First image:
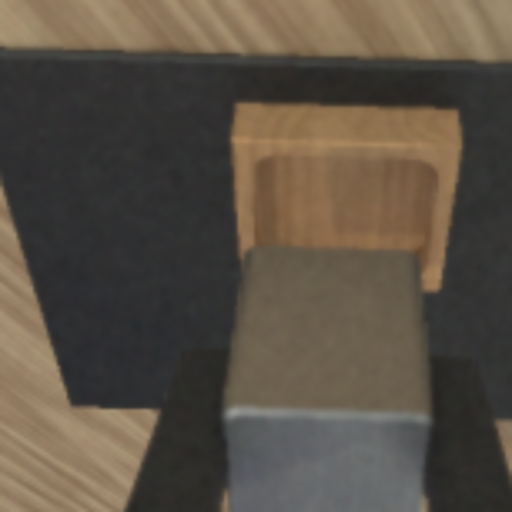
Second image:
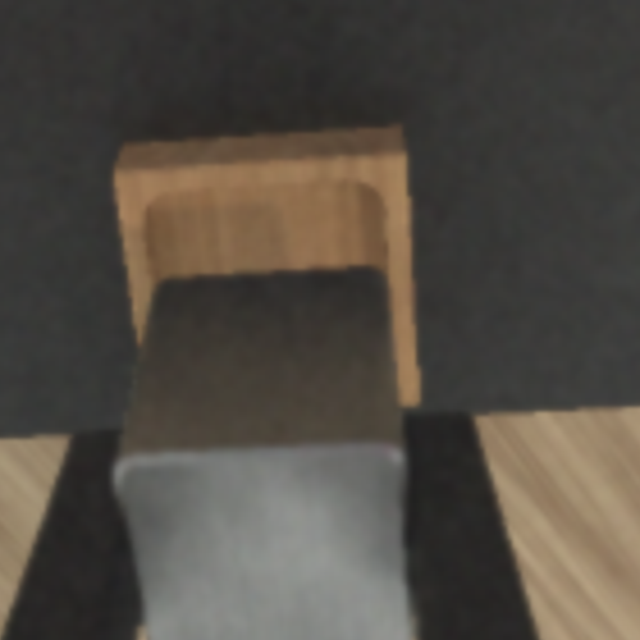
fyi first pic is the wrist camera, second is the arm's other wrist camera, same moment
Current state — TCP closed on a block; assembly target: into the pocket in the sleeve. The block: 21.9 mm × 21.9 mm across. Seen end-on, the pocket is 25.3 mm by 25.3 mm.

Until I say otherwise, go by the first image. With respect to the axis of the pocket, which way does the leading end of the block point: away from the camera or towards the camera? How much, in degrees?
away, 5.1°

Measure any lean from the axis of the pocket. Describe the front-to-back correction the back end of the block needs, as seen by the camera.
Leaning away from the camera

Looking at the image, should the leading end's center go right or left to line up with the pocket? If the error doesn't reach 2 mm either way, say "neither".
neither
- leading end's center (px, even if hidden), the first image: (330, 306)
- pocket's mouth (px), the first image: (343, 222)
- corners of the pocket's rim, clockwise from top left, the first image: (250, 154), (441, 159), (425, 281), (256, 276)
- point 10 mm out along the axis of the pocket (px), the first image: (342, 276)
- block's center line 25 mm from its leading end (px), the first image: (325, 476)
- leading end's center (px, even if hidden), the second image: (278, 364)
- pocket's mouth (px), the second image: (271, 293)
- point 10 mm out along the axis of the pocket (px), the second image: (266, 342)
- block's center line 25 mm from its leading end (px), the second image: (269, 562)
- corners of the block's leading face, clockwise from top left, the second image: (156, 279), (382, 266), (393, 443), (184, 454)
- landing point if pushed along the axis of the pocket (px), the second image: (283, 289)
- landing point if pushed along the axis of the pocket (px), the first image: (333, 223)
